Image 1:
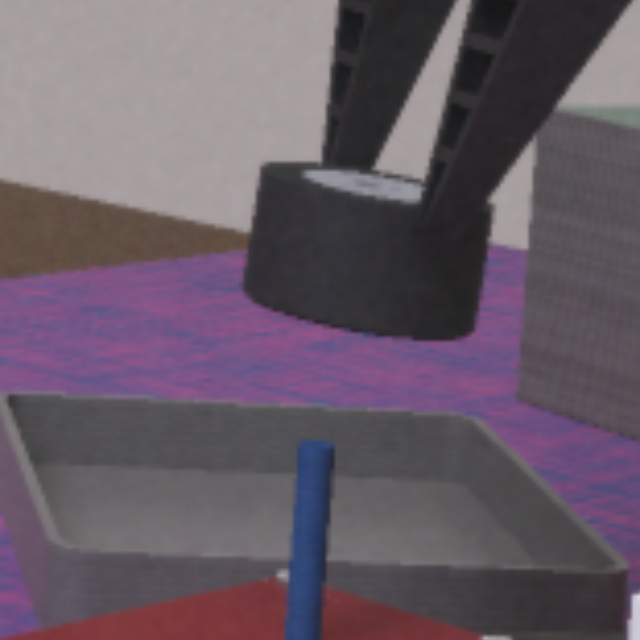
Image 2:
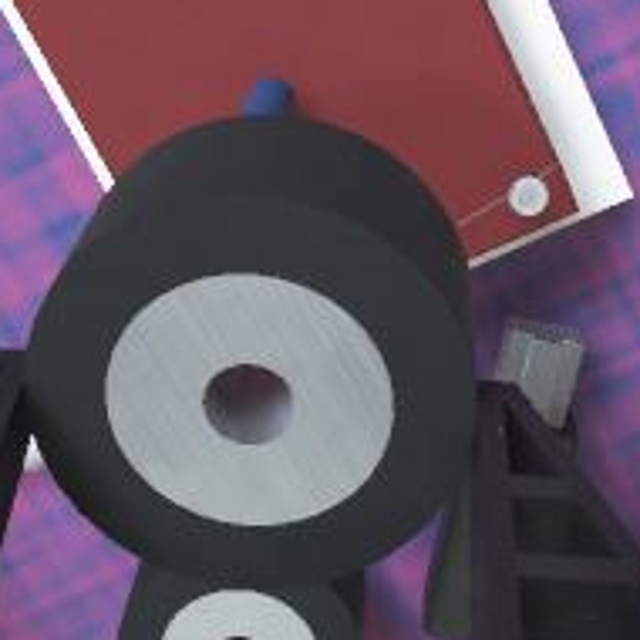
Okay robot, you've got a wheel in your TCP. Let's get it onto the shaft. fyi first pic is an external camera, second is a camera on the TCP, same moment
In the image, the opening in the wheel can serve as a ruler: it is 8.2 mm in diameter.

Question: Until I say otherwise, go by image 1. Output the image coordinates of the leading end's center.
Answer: (357, 311)

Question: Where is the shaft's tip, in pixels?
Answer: (317, 443)

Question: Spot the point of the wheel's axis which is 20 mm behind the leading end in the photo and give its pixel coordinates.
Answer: (376, 194)

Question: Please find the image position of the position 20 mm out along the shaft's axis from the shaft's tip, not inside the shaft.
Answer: (325, 323)

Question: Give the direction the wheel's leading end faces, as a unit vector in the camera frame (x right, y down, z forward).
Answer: [-0.16, 0.99, -0.01]

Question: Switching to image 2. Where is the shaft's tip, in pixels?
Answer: (248, 167)

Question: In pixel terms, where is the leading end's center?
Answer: (275, 299)

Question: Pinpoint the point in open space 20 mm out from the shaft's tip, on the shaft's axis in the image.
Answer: (229, 222)

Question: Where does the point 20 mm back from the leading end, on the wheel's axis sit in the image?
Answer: (251, 397)

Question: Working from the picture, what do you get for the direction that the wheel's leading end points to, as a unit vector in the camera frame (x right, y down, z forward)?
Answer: [0.05, -0.43, 0.90]

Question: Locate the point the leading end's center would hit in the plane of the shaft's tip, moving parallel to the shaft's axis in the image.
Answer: (289, 233)

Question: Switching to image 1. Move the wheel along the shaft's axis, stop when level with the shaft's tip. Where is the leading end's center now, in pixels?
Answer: (348, 437)

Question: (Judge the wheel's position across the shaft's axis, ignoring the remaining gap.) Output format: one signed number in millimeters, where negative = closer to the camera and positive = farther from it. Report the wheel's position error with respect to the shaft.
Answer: 7.5

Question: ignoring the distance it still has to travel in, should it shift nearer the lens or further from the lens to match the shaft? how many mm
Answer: nearer the lens, 7.5 mm
